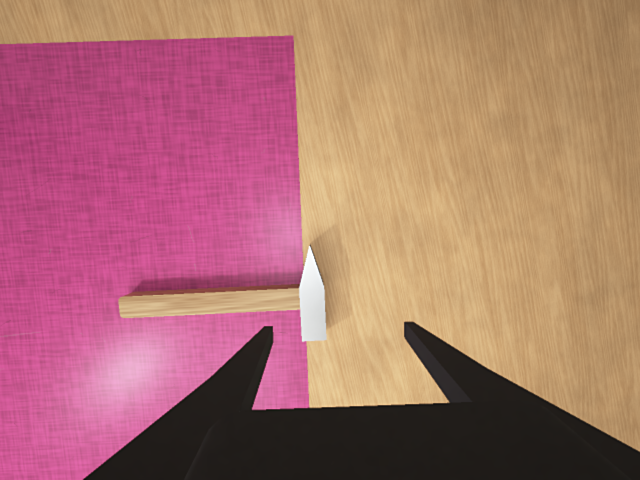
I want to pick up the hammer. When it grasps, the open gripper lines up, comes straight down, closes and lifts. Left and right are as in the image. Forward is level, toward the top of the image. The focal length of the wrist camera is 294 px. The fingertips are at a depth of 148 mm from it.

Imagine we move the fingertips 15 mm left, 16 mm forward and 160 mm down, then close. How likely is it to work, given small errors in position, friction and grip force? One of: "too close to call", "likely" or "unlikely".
too close to call
